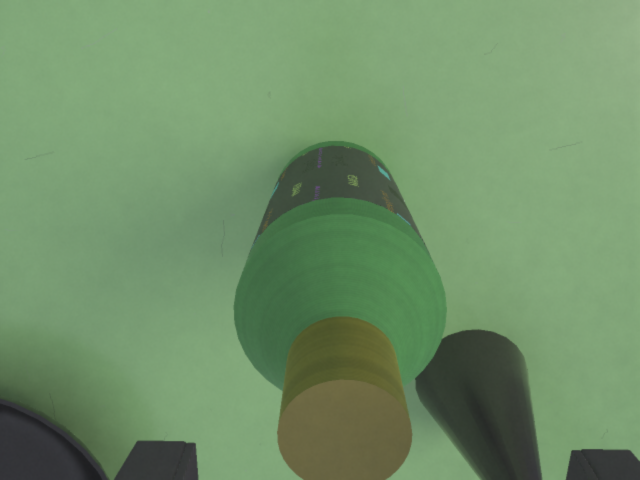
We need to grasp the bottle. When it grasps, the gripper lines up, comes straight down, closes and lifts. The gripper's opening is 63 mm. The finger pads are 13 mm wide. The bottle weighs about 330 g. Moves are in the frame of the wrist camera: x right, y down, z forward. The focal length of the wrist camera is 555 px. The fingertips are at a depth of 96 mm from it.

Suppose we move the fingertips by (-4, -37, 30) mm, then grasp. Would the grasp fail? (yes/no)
yes
